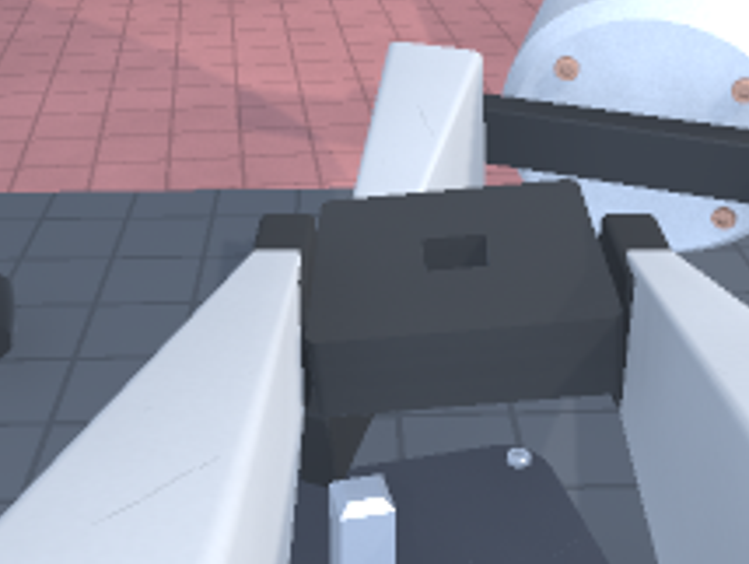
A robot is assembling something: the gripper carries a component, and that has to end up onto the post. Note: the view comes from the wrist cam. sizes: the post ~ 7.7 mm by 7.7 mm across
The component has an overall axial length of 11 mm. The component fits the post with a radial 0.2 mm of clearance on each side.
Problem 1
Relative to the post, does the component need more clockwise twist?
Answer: No.
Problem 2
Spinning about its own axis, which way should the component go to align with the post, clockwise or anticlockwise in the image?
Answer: It should go anticlockwise.
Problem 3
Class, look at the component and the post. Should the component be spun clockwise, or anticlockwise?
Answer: anticlockwise
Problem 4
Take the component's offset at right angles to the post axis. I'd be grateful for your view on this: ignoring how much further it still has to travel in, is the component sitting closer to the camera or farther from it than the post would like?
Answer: farther
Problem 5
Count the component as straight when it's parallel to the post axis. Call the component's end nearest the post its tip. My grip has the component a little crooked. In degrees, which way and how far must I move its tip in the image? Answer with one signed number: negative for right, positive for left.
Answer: 6.2°
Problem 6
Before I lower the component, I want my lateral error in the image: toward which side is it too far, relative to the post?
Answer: The right.
